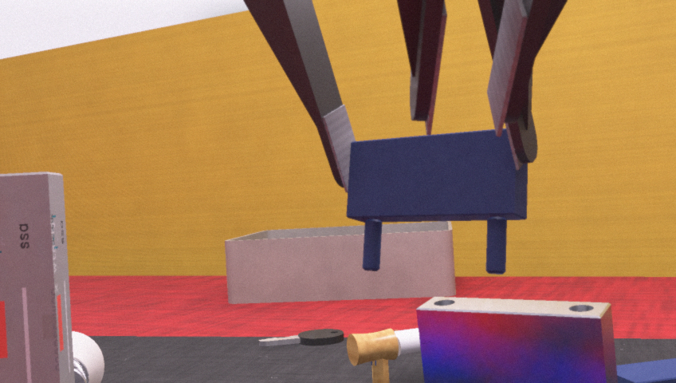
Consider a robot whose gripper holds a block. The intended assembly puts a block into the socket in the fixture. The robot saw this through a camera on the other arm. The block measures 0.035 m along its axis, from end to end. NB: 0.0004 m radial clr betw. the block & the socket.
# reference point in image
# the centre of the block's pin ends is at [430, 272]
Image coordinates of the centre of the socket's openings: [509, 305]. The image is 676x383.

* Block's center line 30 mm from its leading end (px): [434, 156]
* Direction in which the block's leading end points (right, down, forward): [-0.06, 0.98, -0.17]
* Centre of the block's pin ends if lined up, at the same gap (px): [505, 269]
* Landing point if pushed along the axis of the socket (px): [434, 306]
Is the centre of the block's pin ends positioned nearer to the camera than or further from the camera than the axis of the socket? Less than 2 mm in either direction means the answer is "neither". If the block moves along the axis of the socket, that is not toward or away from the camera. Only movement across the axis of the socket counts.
Further
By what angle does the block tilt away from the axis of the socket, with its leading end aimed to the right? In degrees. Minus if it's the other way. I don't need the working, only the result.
-7.9
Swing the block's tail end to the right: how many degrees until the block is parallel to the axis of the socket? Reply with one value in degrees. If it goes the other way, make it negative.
-7.9
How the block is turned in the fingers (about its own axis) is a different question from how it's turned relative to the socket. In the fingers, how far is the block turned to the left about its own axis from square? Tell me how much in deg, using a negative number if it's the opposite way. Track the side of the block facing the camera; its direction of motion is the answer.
-1.2
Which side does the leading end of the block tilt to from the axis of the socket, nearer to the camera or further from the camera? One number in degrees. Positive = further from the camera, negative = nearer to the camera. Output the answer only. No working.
-17.4
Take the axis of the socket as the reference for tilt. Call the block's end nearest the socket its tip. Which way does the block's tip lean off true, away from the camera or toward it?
Toward
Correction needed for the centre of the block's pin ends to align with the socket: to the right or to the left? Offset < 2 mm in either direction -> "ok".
Right
